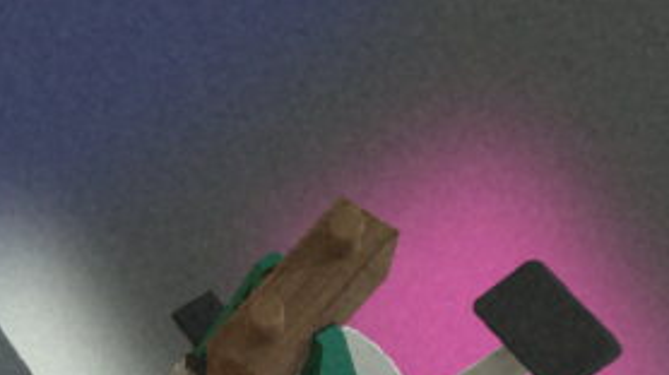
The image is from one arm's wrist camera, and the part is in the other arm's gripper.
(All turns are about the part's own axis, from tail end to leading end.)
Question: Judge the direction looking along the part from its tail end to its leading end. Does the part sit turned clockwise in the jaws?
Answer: Yes
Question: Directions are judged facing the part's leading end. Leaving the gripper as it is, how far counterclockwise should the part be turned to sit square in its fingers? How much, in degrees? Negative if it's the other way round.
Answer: -17
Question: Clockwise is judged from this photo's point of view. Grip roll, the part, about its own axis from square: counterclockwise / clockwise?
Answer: Counterclockwise
